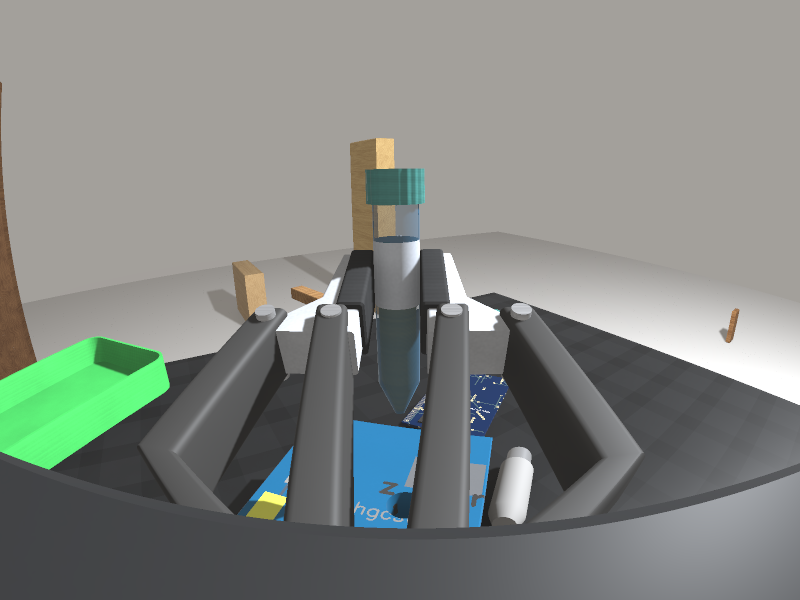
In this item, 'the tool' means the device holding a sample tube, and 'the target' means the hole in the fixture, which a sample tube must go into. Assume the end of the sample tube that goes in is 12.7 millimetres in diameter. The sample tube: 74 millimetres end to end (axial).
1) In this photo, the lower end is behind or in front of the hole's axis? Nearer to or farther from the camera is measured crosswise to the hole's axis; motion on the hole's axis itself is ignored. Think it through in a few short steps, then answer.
Lower end at (399, 411), hole at (405, 504)
Gap along the axis ≈ 39.9 mm
Pushed straight in, it lands at (401, 499)
Its miss has a component of 5.4 px away from the viewer
Scale that way ≈ 1.86 px/mm
Offset = 5.4 / 1.86 = 2.9 mm
So: Behind
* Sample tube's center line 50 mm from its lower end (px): (396, 256)
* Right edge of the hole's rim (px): (424, 504)
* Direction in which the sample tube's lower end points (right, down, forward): [0.02, 0.95, 0.30]
